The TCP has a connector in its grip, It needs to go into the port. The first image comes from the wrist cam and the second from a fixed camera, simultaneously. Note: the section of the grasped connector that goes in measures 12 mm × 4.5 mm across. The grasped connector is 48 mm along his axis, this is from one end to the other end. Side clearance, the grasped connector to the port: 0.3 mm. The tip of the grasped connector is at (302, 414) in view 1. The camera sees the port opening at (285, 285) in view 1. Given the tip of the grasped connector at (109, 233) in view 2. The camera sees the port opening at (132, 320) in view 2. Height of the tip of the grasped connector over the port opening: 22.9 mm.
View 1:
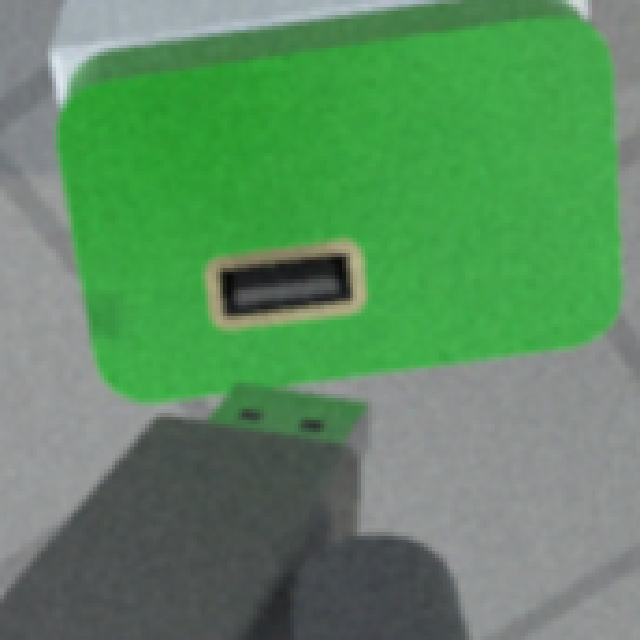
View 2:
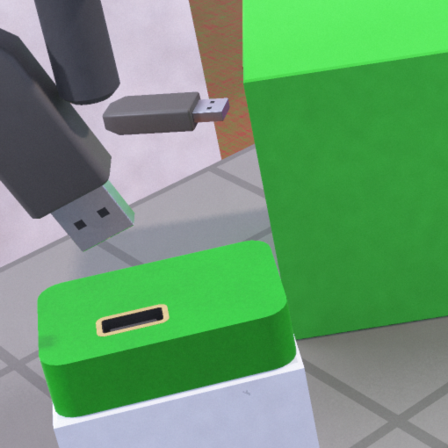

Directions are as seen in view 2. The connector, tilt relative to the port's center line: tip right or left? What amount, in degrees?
21.5° right
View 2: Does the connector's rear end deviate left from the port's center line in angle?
yes
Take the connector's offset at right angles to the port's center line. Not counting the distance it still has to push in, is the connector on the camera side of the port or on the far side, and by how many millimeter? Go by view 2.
On the camera side, 3.2 mm.
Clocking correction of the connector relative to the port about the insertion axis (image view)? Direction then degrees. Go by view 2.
CCW 7.8 deg
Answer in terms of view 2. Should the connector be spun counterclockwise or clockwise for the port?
Counterclockwise
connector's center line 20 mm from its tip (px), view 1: (220, 530)
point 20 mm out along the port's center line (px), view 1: (296, 366)
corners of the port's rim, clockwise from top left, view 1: (216, 269), (348, 251), (354, 301), (223, 319)
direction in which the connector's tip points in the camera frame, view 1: [0.37, -0.46, 0.80]
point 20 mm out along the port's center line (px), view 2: (111, 237)
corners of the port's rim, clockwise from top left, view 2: (101, 320), (161, 306), (163, 319), (102, 334)
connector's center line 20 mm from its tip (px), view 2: (49, 158)
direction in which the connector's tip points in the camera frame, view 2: [0.46, 0.72, 0.52]
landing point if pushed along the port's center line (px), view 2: (133, 328)
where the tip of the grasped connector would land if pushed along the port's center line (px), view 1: (289, 317)
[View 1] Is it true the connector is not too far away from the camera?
No
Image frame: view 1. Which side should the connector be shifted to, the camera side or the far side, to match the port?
The camera side, 3.2 mm.
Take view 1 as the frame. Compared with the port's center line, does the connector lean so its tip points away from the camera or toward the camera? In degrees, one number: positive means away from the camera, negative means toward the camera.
-0.8
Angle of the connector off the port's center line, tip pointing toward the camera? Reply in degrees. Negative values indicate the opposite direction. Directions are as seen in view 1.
0.8
